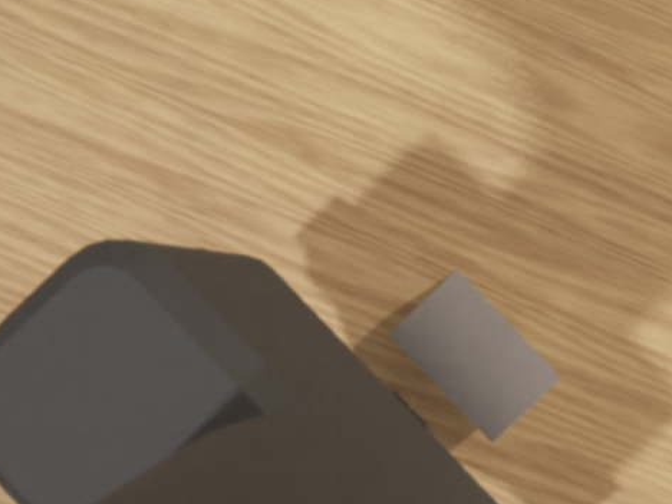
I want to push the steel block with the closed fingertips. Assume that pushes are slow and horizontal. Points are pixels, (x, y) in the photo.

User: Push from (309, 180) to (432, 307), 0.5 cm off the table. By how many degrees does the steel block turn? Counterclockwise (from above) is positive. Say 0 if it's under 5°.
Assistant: 0
